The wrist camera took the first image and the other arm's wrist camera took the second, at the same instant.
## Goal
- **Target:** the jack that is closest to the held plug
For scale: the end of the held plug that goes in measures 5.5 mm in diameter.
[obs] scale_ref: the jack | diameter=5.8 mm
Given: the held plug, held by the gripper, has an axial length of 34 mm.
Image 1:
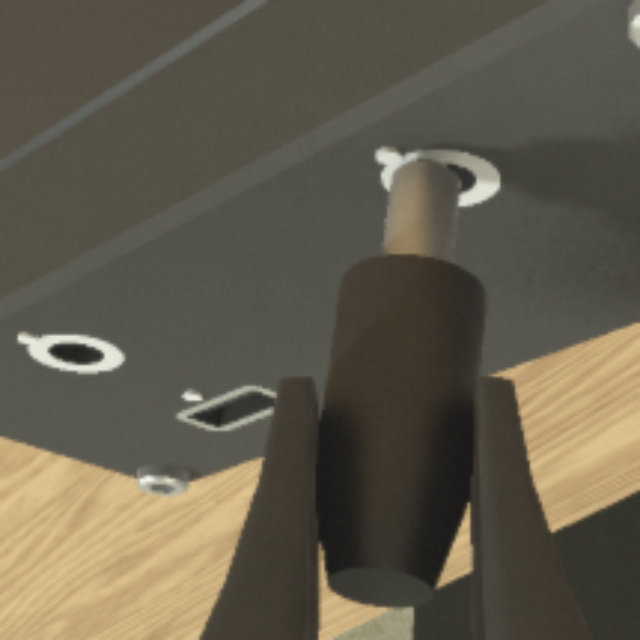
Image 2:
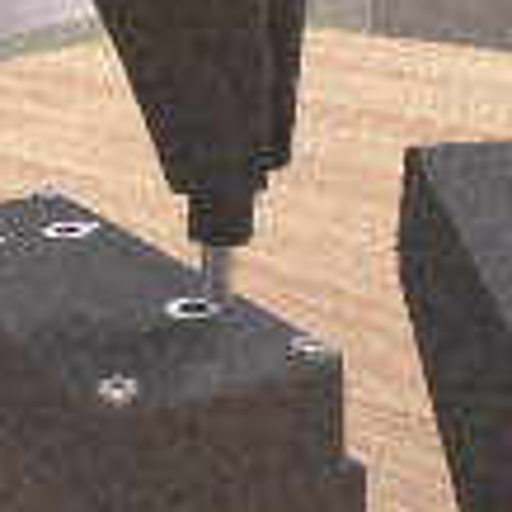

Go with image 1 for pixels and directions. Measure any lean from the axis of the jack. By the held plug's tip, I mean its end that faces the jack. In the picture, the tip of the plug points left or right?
right
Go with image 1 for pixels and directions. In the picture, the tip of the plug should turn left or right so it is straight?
left
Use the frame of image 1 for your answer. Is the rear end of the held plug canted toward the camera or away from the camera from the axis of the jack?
toward
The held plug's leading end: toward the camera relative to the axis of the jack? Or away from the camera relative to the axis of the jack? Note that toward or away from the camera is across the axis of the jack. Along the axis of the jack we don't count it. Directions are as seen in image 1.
toward
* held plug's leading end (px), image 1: (427, 172)
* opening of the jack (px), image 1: (441, 179)
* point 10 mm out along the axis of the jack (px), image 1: (437, 291)
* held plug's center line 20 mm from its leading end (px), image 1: (401, 401)
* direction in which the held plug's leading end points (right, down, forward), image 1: [0.10, -0.81, 0.57]
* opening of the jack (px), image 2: (194, 307)
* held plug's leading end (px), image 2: (214, 299)
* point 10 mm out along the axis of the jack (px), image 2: (191, 251)
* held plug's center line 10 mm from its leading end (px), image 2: (218, 243)
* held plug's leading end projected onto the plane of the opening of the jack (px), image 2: (215, 307)
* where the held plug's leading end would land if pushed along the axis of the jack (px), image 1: (427, 158)
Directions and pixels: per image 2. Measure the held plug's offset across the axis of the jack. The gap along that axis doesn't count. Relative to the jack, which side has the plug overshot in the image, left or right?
Right
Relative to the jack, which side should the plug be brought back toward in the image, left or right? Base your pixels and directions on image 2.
Left
